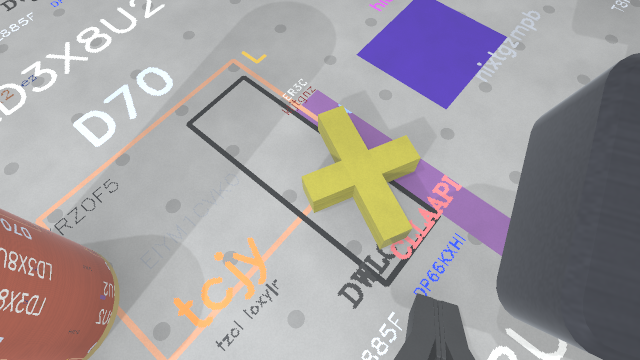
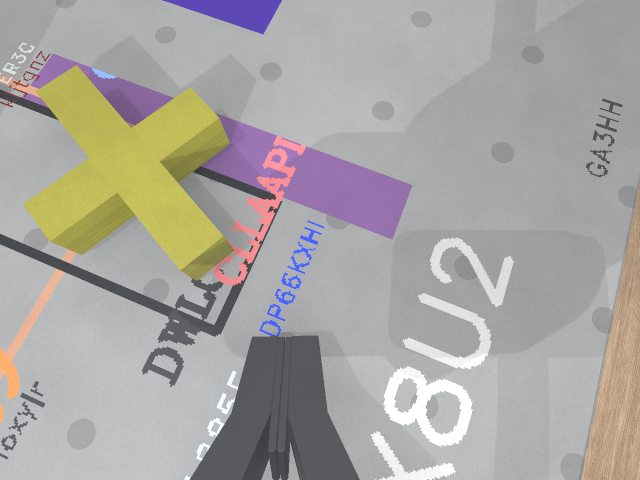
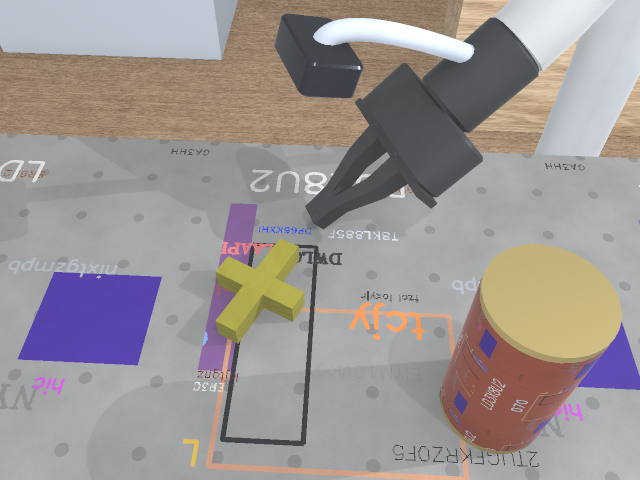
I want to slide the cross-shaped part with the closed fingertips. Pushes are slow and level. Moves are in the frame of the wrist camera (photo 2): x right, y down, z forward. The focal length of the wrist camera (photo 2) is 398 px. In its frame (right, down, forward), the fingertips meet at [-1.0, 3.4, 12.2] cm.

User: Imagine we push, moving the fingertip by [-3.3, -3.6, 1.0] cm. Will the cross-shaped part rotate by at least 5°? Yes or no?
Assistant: No
